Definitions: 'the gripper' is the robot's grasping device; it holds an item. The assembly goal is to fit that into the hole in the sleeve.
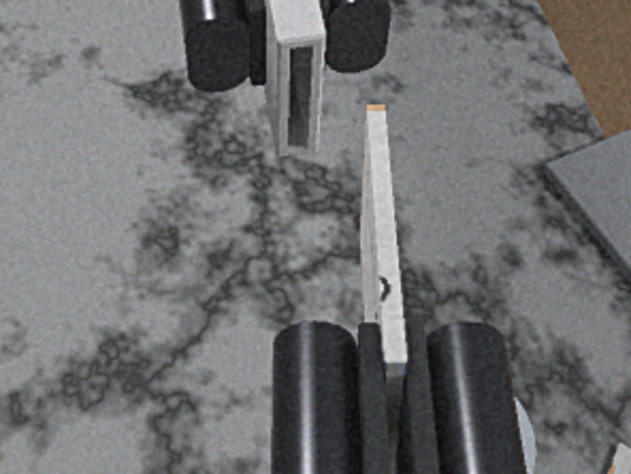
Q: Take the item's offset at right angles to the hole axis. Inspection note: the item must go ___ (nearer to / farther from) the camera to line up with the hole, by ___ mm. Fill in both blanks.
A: Nearer to, 2.0 mm
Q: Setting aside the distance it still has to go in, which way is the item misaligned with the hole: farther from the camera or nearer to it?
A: Farther
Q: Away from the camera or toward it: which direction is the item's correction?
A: Toward the camera.
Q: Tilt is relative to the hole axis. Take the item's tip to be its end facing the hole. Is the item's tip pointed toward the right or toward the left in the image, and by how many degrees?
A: Toward the right, 8.0°
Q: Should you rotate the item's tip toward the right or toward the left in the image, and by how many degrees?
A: Toward the left, 8.0°
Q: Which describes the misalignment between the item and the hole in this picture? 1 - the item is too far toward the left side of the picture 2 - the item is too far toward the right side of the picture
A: 2
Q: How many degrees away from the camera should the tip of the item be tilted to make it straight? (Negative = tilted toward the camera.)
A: -12.4°
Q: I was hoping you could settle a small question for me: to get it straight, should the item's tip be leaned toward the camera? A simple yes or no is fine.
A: Yes
